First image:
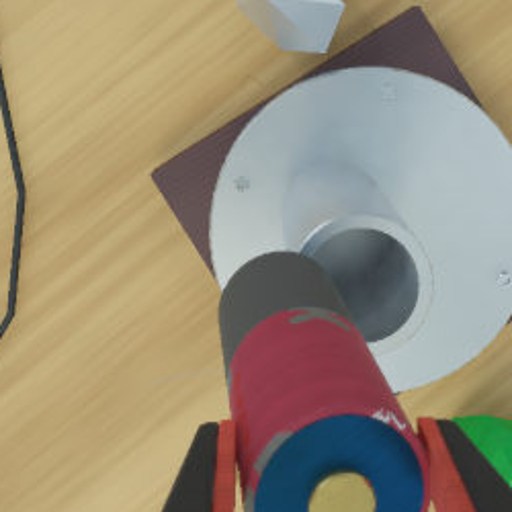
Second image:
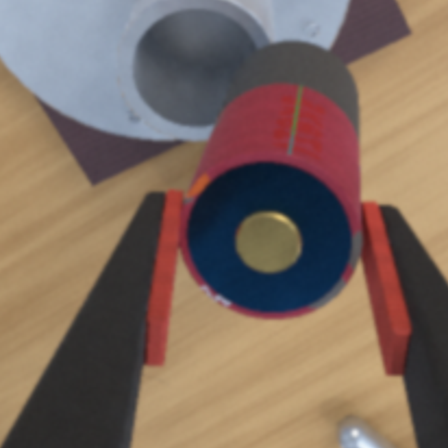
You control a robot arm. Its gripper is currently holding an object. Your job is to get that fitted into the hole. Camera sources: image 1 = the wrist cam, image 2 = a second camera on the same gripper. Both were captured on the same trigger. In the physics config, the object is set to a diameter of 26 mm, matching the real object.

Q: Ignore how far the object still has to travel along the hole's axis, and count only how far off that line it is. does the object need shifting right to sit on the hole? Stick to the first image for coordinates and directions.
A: yes
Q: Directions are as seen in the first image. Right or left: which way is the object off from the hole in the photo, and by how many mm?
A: Left, 19.3 mm
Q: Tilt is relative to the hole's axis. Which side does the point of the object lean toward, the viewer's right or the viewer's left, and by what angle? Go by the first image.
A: The viewer's left, 7°
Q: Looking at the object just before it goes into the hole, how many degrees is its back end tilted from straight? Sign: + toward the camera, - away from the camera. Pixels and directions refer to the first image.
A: -5°
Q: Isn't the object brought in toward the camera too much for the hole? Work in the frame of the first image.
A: Yes
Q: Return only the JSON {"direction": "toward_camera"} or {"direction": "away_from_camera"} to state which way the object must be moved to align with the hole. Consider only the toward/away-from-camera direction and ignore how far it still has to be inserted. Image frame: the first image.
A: {"direction": "away_from_camera"}
